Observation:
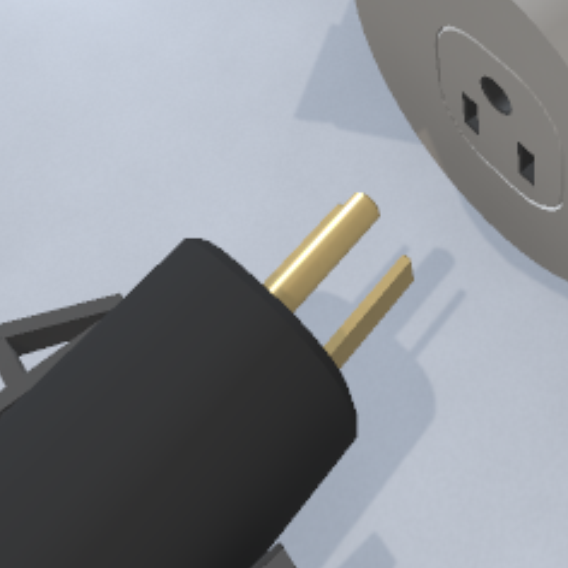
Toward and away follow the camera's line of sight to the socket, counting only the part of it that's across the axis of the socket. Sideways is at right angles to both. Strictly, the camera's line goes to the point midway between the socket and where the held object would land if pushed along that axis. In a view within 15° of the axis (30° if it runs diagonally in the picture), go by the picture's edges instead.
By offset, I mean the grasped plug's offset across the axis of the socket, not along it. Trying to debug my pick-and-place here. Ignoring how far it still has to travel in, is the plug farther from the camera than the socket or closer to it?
Farther
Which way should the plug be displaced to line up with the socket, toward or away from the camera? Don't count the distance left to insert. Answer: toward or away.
toward
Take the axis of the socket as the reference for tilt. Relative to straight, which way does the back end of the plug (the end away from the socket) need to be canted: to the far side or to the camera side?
Far side
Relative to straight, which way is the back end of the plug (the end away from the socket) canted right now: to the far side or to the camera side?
Camera side
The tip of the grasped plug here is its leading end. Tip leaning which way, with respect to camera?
Away from the camera.
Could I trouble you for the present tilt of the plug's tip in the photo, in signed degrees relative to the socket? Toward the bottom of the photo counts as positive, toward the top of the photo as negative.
-9°
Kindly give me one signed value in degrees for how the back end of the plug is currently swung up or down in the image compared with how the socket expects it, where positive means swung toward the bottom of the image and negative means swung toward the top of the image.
+9°
